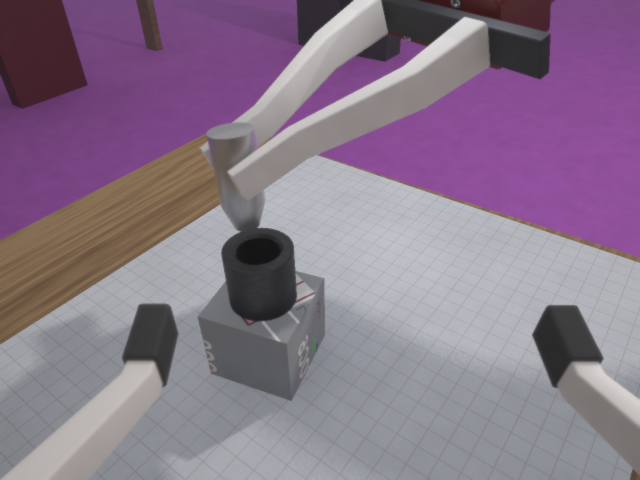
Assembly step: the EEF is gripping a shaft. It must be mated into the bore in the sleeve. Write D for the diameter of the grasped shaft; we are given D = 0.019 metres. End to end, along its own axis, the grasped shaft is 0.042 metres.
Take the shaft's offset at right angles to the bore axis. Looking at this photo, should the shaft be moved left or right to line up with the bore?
It should be moved right.
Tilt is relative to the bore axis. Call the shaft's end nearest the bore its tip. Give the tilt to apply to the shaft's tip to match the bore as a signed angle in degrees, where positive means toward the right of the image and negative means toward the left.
-2°
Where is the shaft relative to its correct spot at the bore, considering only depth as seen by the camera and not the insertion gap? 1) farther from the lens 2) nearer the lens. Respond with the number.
1
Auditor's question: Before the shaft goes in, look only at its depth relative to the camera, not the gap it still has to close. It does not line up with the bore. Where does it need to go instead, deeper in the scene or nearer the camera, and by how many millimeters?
Nearer the camera, 7 mm
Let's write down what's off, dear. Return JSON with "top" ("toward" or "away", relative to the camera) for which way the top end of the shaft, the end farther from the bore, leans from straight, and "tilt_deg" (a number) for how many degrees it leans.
{"top": "away", "tilt_deg": 7}
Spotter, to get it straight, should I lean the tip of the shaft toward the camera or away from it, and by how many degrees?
Away from the camera, 7°
